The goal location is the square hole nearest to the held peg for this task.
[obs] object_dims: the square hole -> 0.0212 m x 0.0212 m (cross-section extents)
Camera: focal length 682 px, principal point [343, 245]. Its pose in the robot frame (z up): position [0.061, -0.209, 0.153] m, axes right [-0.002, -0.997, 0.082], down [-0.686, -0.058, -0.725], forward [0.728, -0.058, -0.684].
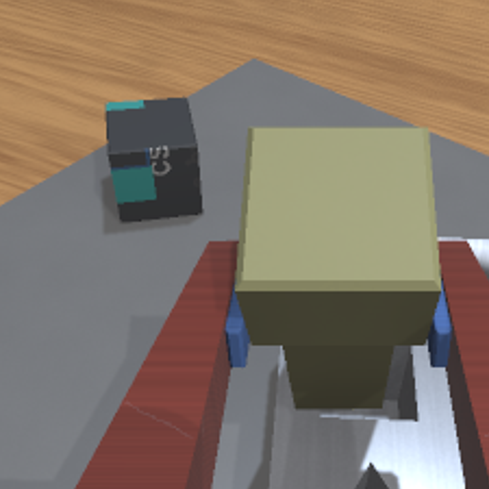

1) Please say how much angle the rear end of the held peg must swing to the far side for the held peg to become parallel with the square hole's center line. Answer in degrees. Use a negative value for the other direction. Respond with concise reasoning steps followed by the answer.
Bottom at [338, 367]
50 mm back along its center line: [338, 263]
If it were straight, that would be at [360, 191]
The difference has a component of 62.6 px to the near side
At about 4.03 px/mm, that's 62.6 / 4.03 = 15.5 mm
Its rear end leans asin(15.5 / 50) = 18° that way, so its bottom points to the far side
Answer: 18

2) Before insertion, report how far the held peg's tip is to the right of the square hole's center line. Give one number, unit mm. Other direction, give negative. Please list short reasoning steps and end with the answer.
Bottom at [338, 367], square hole at [368, 378]
Gap along the axis ≈ 3.7 mm
Pushed straight in, it lands at [337, 377]
Its miss has a component of 30.9 px left
Scale that way ≈ 4.44 px/mm
Offset = 30.9 / 4.44 = 7.0 mm
Answer: -7.0

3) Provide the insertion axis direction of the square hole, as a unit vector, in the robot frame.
[0.00, 0.00, -1.00]

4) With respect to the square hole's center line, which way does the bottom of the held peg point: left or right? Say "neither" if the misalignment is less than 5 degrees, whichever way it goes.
neither

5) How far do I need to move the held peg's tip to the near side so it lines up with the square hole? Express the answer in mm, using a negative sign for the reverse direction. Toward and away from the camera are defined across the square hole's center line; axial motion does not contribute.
-1.1

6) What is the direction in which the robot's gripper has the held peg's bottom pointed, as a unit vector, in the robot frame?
[0.30, -0.07, -0.95]

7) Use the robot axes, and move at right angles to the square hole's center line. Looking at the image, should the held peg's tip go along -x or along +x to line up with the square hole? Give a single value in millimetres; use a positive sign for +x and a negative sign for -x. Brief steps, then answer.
Move right ≈ 7.0 mm, along [-0.14, -0.99, 0.00]
Move to the far side ≈ 1.1 mm, along [0.99, -0.14, 0.00]
x: 7.0 × -0.14 + 1.1 × 0.99 = 0.1 mm
Answer: 0.1
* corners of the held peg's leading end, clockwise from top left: [297, 328], [379, 328], [381, 409], [295, 409]
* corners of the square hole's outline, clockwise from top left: [322, 338], [411, 343], [418, 421], [320, 416]
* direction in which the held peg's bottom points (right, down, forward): [-0.01, 0.48, 0.87]
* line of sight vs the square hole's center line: 36 degrees
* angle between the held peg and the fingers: 64 degrees
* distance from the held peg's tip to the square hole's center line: 7.1 mm
